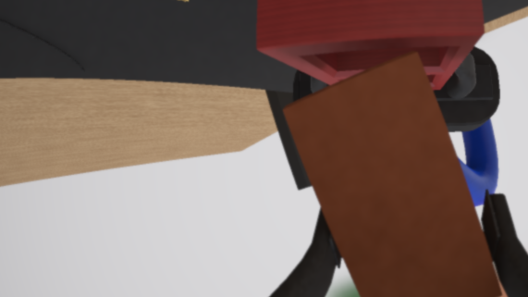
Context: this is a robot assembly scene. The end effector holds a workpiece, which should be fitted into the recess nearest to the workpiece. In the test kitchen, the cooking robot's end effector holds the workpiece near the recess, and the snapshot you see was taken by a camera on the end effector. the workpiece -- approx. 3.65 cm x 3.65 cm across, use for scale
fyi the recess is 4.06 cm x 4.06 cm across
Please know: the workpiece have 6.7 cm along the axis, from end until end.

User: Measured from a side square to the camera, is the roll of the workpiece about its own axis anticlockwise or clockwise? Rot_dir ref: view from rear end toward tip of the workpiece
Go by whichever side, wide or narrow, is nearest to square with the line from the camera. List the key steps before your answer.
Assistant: Across its tip, its midline runs from (310, 106) to (417, 61)
Square to the camera, that would run from (307, 106) to (417, 63)
So it's rolled about 10° anticlockwise
Answer: Anticlockwise

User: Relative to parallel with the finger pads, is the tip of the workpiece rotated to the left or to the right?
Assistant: Left

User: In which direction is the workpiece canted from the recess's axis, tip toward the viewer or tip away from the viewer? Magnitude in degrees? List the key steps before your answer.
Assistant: If it were straight, the workpiece would be seen about 83° from end-on
It's seen about 81° from end-on
Its rear end leans 83 - 81 = 2° toward the viewer, so its tip points away from the viewer
Answer: Away, 2°

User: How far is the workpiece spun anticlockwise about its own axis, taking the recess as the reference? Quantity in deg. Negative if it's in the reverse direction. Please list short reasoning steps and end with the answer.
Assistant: Across its tip, its midline runs from (310, 106) to (417, 61)
Matched to the recess, that would run from (308, 106) to (417, 62)
So it's rolled about 5° anticlockwise
Answer: 5

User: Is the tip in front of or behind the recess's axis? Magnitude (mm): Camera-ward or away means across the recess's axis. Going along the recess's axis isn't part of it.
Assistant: In front, 12.9 mm

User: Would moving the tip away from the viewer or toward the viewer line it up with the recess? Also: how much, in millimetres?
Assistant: Away, 12.9 mm

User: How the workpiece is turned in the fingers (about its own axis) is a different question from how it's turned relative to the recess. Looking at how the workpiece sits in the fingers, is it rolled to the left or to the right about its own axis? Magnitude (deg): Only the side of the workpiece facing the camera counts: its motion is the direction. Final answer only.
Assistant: Left, 5°

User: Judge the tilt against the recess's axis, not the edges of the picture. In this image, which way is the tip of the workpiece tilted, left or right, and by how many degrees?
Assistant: Left, 19 degrees

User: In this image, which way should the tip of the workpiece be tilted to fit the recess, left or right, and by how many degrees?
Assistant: Right, 19 degrees

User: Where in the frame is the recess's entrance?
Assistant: (384, 63)

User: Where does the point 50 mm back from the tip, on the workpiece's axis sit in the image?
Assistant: (421, 239)

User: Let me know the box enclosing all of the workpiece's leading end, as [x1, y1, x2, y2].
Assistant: [285, 50, 420, 107]

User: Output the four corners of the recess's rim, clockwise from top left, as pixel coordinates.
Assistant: (306, 56), (452, 48), (440, 71), (337, 76)

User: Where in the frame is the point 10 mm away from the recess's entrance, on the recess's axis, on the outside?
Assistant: (385, 93)

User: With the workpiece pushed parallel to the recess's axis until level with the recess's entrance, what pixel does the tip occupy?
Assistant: (360, 57)

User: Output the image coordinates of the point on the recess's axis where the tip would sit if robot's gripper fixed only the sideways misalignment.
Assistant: (385, 88)
